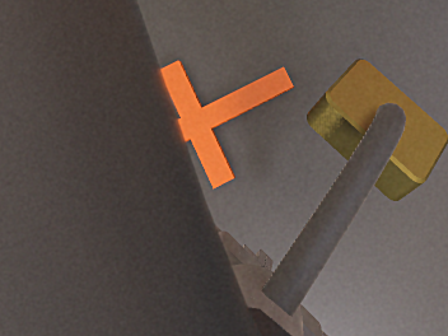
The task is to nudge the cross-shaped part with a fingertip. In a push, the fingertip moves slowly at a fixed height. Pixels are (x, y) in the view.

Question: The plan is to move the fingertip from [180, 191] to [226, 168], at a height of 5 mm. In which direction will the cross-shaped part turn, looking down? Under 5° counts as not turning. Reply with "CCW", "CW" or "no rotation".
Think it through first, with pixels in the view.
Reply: In the view, it goes mostly right.
The center of mass is at [196, 123].
The push's line passes below the center of mass.
Pushing right, below the center of mass, turns it counterclockwise.
Answer: CCW
